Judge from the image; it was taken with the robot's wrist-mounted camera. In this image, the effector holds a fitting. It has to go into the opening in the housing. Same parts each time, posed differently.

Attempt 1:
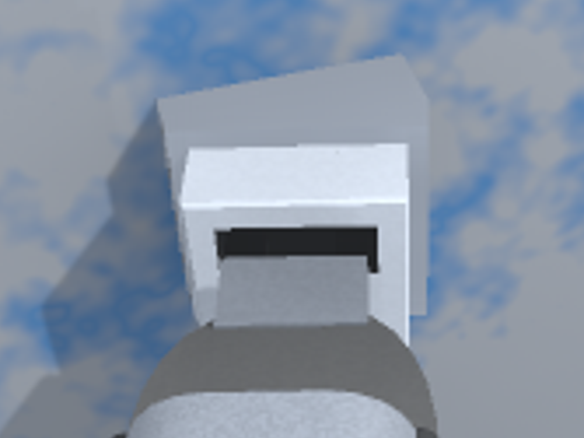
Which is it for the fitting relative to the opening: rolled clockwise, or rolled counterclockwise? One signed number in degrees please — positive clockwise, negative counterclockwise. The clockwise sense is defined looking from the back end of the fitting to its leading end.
0

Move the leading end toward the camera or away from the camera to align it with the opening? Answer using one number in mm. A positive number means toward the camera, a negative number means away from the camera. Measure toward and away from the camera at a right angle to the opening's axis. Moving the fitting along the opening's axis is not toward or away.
0.0

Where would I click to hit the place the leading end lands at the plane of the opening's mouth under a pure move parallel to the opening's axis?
(300, 286)

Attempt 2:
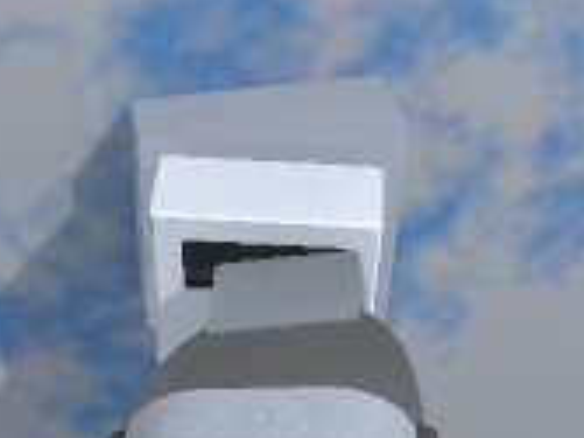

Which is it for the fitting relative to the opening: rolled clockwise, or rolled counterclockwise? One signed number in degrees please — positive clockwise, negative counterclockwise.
-12

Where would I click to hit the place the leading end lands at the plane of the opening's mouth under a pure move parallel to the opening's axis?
(299, 305)
